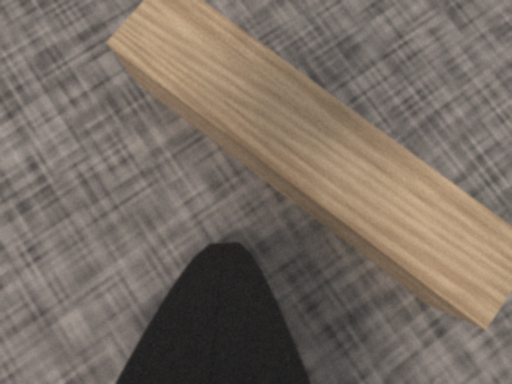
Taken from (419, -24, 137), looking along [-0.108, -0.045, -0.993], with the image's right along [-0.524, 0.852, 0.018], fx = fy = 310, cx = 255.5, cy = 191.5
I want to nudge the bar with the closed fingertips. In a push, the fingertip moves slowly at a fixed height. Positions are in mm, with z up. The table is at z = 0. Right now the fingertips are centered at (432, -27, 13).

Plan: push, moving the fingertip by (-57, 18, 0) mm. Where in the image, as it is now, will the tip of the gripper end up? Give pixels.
(336, 154)

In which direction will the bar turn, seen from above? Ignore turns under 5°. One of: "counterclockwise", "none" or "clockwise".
counterclockwise

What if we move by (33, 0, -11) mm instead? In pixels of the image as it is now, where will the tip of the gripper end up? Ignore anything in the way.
(185, 319)
